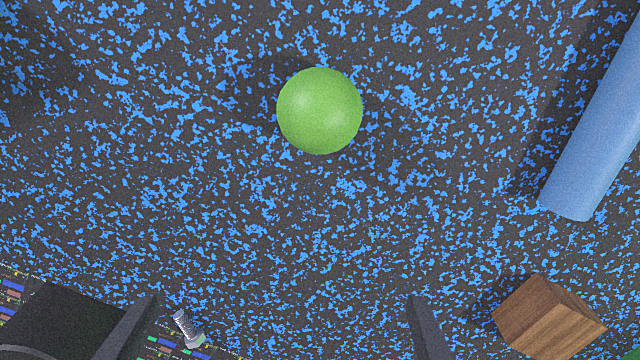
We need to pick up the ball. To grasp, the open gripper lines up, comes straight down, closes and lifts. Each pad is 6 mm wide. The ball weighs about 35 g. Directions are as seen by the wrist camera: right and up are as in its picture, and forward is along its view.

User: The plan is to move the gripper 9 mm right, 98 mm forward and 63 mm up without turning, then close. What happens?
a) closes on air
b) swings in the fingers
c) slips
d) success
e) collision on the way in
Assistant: c

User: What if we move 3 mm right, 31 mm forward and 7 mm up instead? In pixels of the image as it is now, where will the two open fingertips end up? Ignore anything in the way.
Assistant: (207, 250) and (392, 250)

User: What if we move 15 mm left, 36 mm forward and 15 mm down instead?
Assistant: (162, 311) and (340, 311)

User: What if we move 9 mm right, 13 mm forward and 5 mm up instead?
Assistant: (209, 271) and (426, 270)

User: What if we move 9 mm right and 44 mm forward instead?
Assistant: (235, 263) and (403, 263)

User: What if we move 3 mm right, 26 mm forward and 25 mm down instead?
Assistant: (203, 353) and (396, 352)

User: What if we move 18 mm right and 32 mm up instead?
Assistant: (228, 176) and (476, 175)

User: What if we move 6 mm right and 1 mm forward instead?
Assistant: (182, 301) and (427, 301)
